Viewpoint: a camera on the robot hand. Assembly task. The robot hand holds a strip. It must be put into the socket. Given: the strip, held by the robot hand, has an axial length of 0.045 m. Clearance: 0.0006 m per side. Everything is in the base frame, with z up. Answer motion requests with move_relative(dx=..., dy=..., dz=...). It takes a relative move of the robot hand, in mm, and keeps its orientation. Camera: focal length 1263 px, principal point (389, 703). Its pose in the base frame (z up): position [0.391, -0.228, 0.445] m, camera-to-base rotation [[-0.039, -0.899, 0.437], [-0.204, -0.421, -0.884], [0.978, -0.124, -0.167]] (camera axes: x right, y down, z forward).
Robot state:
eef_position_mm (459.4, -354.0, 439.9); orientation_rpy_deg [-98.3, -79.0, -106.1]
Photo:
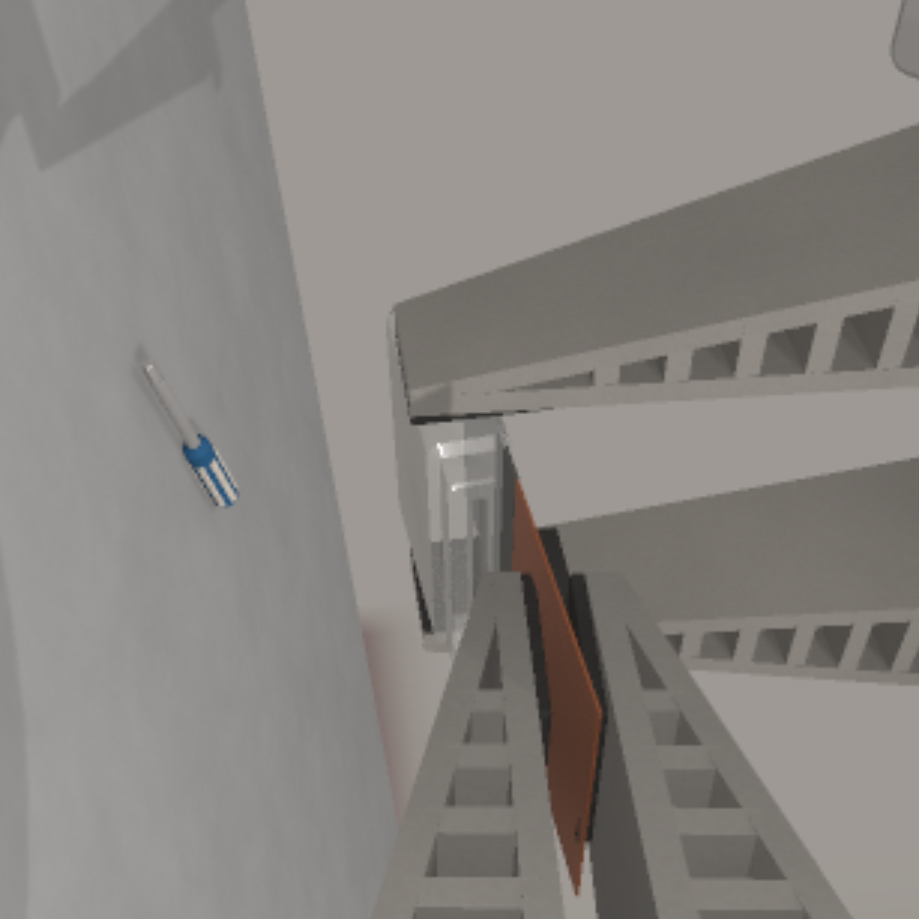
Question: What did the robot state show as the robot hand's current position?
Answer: (459.4, -354.0, 439.9)

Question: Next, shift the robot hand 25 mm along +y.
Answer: move_relative(dx=0.0, dy=25.0, dz=0.0)
